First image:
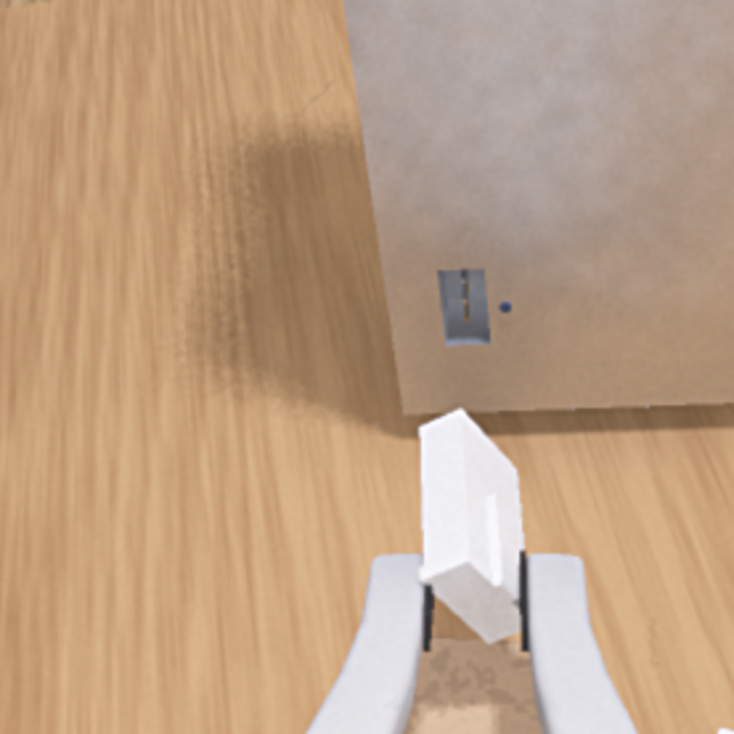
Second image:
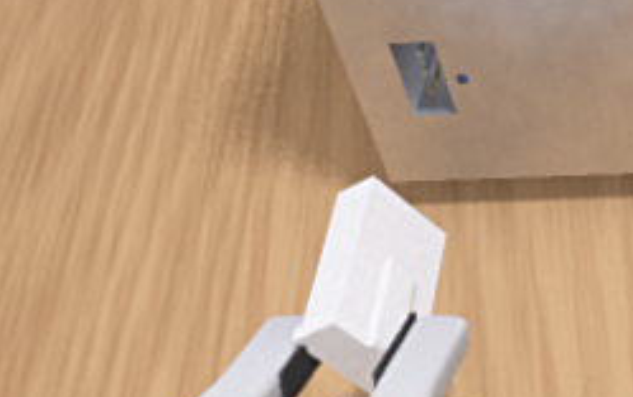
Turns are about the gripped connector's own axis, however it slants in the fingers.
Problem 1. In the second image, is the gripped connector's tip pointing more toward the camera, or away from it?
away

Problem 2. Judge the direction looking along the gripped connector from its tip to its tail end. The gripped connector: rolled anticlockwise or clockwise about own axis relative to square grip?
clockwise
